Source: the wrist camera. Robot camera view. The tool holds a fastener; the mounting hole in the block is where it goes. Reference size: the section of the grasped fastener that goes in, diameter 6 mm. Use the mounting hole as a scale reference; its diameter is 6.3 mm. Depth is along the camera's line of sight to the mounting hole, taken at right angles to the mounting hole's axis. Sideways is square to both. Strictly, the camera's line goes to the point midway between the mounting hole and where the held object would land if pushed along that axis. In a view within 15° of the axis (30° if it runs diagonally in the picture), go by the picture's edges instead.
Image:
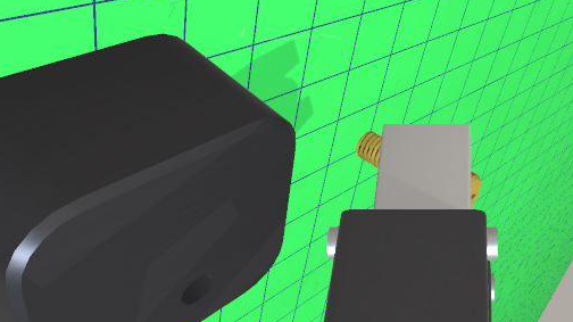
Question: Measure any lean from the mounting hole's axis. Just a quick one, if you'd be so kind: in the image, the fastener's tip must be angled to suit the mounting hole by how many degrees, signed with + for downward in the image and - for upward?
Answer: -6°
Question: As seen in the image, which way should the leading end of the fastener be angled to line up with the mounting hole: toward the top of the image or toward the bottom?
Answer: top
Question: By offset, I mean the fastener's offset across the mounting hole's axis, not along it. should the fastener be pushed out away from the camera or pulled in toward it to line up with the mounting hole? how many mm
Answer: pulled in toward the camera, 9.3 mm
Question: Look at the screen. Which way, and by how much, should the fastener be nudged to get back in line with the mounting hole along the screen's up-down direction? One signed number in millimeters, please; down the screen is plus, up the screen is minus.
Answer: +39.4 mm
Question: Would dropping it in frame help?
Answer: Yes
